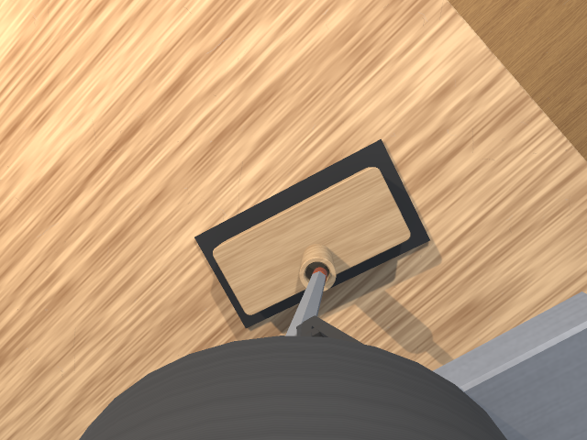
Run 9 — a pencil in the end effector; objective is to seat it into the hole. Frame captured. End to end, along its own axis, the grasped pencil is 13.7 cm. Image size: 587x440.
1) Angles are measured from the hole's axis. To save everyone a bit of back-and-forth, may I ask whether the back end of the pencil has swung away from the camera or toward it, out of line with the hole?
Toward

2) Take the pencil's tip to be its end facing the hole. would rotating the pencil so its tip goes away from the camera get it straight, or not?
no

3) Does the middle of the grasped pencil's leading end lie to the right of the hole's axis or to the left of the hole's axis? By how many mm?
2 mm right

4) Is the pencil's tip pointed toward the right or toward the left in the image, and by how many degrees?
Toward the right, 4°

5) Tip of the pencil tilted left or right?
Right

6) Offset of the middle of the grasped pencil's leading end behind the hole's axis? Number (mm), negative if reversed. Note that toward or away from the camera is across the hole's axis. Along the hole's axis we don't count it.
-1

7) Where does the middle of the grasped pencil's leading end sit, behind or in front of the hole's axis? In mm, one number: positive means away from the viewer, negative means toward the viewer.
-1

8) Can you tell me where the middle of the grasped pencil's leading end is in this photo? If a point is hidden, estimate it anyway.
(320, 274)

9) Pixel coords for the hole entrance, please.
(317, 275)

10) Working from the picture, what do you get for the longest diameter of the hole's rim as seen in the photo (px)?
25

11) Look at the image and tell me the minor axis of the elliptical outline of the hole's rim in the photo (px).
24

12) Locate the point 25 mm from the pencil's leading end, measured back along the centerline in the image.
(317, 282)

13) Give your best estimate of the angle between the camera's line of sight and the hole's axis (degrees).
17

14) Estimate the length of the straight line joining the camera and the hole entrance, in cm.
22.9 cm

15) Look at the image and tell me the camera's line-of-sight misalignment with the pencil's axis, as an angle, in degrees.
12

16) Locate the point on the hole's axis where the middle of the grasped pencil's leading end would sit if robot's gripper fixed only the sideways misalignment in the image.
(317, 276)

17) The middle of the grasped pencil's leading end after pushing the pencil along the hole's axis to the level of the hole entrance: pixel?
(320, 273)

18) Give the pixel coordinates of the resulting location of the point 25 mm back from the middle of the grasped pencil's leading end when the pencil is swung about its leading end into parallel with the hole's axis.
(320, 287)
